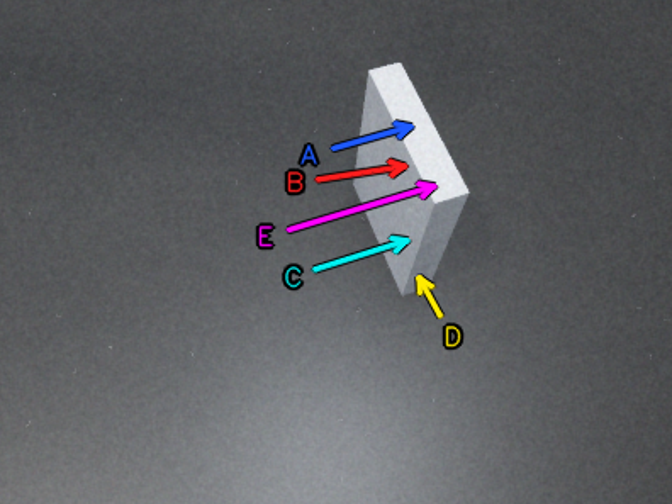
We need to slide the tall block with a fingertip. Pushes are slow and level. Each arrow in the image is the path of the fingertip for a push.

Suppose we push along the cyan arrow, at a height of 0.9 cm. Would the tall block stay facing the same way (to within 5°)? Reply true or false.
false
